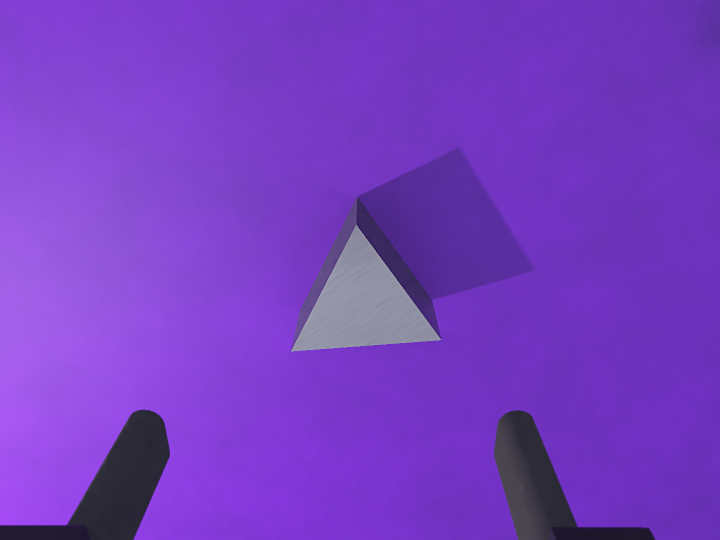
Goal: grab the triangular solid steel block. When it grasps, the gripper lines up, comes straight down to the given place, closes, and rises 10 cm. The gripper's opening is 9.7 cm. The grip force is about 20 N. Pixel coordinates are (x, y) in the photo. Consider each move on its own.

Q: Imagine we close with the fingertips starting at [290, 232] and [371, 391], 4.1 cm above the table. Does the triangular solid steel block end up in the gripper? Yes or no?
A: No

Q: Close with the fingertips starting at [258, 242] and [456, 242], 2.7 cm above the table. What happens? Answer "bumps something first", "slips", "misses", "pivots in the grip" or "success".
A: slips
